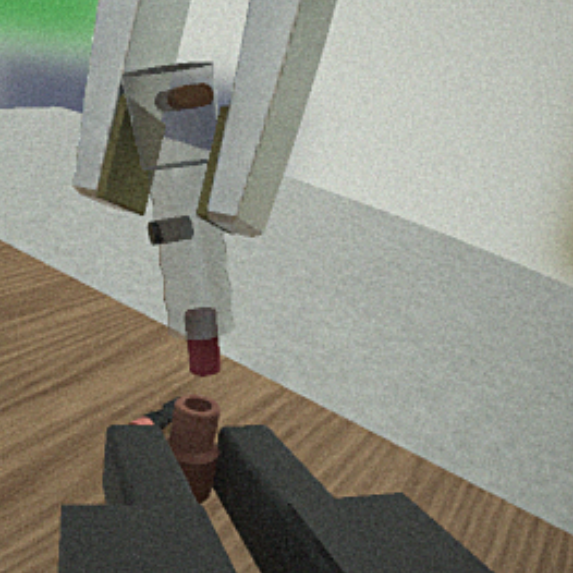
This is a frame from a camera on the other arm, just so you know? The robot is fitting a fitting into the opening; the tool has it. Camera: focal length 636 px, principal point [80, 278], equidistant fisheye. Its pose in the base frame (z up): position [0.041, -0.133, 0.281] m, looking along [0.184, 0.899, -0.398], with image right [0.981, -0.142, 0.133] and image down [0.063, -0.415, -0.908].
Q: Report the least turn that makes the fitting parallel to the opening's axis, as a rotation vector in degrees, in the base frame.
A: [6, 13, -1]
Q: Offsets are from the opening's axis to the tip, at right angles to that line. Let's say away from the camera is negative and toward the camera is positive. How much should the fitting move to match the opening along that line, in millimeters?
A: -14.2 mm
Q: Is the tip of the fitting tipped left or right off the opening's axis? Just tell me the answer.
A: Right
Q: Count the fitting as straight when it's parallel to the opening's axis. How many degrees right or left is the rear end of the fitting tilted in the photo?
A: 14° left.
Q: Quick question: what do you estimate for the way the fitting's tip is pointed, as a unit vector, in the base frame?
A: [0.25, -0.22, -0.94]
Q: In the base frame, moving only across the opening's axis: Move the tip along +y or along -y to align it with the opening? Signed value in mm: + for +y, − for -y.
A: 13.1
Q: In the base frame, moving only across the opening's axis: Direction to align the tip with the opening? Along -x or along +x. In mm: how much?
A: 5.3 mm +x
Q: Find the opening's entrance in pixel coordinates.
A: [198, 404]
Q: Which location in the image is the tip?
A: [205, 370]
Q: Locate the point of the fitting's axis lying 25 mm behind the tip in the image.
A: [191, 239]
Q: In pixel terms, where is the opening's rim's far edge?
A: [199, 398]
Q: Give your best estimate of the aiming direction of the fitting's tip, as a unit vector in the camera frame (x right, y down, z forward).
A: [0.16, 0.96, 0.22]
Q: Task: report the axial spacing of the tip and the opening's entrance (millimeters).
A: 14.4
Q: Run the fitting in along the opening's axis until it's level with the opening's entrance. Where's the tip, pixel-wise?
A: [194, 436]
